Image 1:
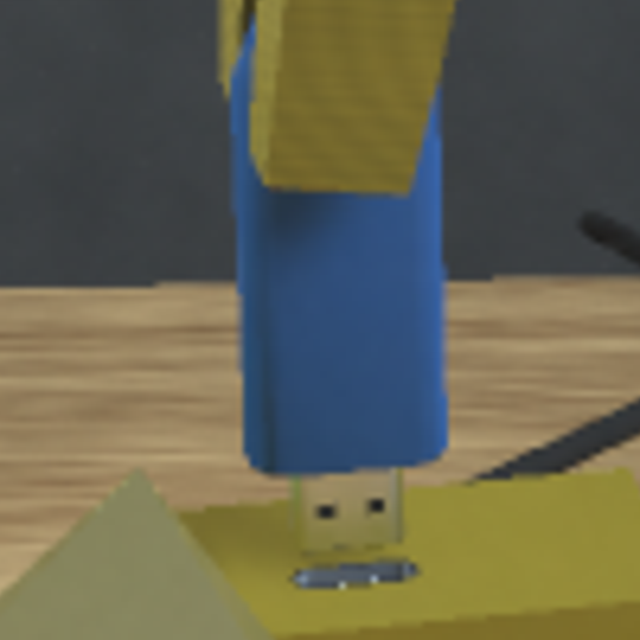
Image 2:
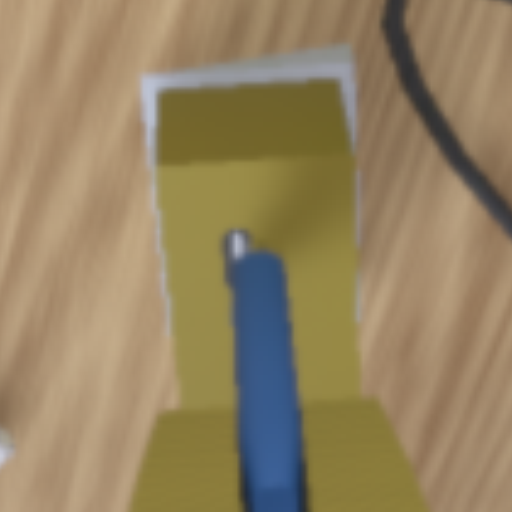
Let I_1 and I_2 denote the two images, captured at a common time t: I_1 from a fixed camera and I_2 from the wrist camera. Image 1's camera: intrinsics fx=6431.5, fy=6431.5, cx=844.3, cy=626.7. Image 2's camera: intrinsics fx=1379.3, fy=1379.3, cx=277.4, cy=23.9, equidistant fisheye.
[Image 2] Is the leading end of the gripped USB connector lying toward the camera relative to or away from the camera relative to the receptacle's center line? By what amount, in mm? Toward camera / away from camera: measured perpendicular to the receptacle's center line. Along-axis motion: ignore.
0 mm
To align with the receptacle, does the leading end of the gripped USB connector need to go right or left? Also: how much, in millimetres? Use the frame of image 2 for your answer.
Left, 2 mm
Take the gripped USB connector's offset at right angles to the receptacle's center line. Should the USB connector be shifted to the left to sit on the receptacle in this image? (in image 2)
Yes
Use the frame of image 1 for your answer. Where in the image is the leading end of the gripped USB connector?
(349, 542)
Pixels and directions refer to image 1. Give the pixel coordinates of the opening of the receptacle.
(355, 574)
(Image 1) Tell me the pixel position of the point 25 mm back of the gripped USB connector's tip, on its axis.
(339, 228)
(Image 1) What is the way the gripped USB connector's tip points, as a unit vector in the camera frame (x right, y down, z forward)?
[0.00, 0.90, 0.44]
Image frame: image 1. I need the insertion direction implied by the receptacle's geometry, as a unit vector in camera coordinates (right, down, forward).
[0.00, 0.90, 0.44]
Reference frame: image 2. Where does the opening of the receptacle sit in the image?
(238, 261)
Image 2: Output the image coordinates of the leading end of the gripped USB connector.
(258, 267)
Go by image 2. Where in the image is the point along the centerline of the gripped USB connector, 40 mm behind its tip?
(275, 504)
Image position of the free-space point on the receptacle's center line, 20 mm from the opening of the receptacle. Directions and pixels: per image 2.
(244, 366)
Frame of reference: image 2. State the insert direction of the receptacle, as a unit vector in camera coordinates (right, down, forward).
[-0.05, -0.42, 0.91]
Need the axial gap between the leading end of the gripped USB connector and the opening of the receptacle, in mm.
2 mm
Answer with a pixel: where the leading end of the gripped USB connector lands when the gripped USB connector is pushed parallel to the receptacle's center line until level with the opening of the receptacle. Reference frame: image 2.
(257, 259)
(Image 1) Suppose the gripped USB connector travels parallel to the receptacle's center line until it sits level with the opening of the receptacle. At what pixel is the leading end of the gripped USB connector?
(350, 562)
